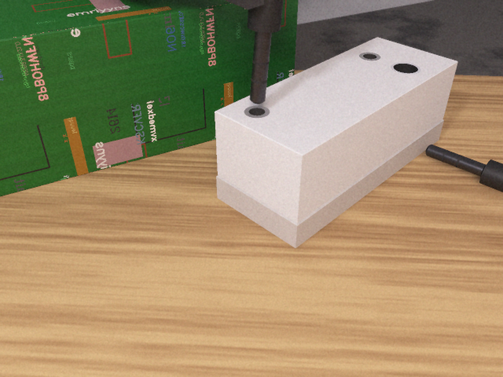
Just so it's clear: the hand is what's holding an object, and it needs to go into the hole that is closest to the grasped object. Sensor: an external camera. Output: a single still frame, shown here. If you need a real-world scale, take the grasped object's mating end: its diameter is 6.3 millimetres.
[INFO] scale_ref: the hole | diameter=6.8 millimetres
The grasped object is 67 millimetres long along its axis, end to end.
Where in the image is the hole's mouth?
(256, 111)
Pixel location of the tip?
(257, 101)
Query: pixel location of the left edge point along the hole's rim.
(248, 111)
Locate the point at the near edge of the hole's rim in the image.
(256, 115)
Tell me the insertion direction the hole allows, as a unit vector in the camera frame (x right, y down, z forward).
[0.00, 0.80, 0.60]
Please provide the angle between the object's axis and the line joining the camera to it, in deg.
65.8
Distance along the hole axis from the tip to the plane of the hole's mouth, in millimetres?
4.7 mm
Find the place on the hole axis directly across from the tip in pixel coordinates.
(257, 101)
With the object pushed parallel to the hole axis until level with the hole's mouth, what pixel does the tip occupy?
(257, 111)
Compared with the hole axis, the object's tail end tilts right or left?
Right
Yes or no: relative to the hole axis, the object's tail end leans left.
No
